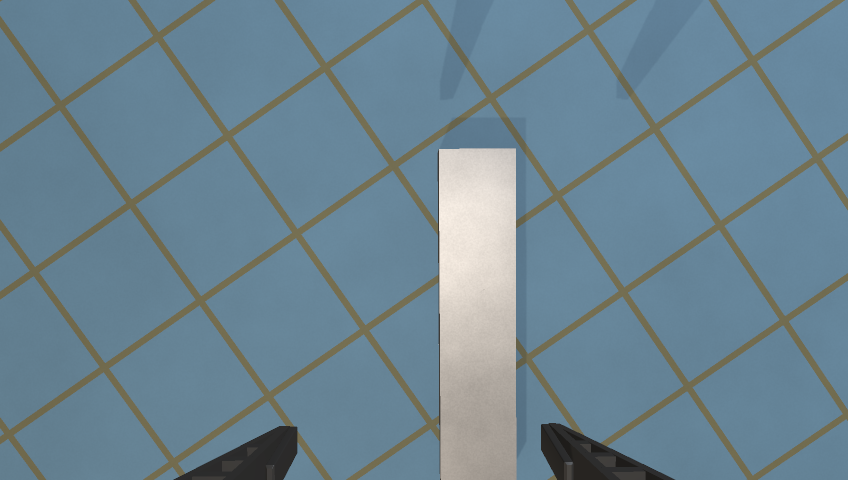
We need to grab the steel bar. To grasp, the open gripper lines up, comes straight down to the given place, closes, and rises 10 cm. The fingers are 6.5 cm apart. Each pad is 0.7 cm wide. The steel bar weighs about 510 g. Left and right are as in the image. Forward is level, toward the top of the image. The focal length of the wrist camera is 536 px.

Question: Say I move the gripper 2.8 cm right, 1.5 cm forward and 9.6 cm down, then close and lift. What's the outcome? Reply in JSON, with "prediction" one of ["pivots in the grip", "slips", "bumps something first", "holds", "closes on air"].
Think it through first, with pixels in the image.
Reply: Open fingertips: (408, 319) and (553, 317)
Their height above the table: 0.4 cm
Way in: clear.
The fingers overlap it by 1.0 cm from their tips.
Width at the pads: 3.2 cm
Once gripped, the pads press on it head-on.
Weight: about 510 g
Center of mass: (476, 316), 0.2 cm horizontally from the middle of where it's gripped
The pads can hold that.
Answer: {"prediction": "holds"}
